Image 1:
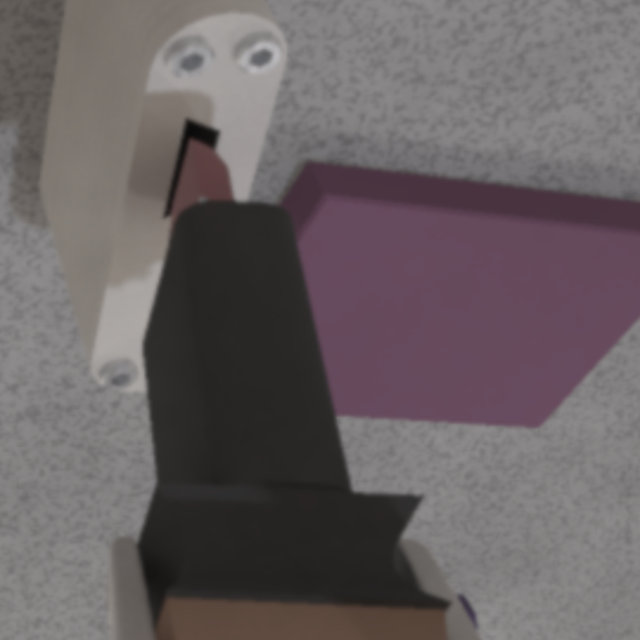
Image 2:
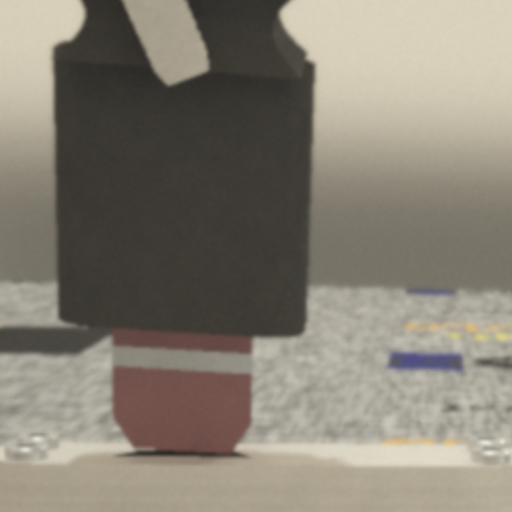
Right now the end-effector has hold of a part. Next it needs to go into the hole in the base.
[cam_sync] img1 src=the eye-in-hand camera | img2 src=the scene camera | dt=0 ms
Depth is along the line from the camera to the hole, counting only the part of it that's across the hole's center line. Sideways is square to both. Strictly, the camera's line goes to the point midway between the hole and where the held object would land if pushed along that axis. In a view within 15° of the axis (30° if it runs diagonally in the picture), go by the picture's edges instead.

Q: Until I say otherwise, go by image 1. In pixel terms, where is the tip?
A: [195, 173]
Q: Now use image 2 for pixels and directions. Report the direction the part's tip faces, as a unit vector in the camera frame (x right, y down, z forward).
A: [-0.09, 0.92, 0.39]
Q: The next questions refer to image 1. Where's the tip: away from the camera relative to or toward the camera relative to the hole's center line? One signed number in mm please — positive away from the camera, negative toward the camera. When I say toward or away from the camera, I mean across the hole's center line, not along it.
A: 0.0
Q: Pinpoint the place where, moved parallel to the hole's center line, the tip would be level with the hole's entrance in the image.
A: [192, 168]
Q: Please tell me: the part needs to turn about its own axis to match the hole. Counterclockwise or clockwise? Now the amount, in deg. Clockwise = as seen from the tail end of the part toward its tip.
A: 0 deg
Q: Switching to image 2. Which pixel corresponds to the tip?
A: [183, 446]
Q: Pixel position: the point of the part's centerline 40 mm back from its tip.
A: [186, 129]
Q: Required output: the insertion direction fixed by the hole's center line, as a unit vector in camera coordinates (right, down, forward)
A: [-0.03, 0.97, 0.24]
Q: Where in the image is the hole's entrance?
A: [184, 453]
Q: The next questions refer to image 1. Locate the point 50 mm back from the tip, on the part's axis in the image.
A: [260, 579]
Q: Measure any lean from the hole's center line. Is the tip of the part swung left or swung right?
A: It's swung right.
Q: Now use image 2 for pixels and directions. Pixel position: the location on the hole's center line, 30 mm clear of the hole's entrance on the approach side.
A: [178, 214]
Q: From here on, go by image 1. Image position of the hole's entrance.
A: [192, 168]
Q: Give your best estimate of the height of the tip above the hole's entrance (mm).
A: 0.9 mm
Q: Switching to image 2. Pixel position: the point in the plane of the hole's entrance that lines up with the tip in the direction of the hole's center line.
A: [183, 453]
